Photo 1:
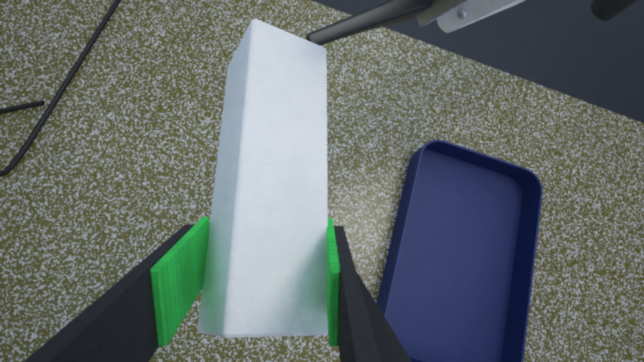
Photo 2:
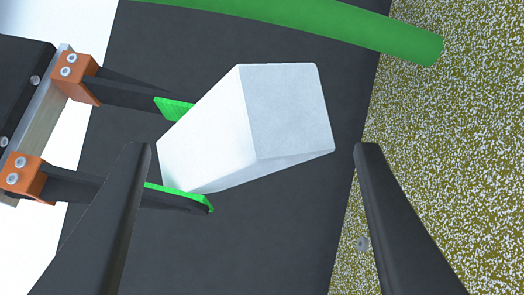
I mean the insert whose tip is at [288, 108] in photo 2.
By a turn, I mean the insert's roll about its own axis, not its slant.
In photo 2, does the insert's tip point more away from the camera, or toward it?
toward
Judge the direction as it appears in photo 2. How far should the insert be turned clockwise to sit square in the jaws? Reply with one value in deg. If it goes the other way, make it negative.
29
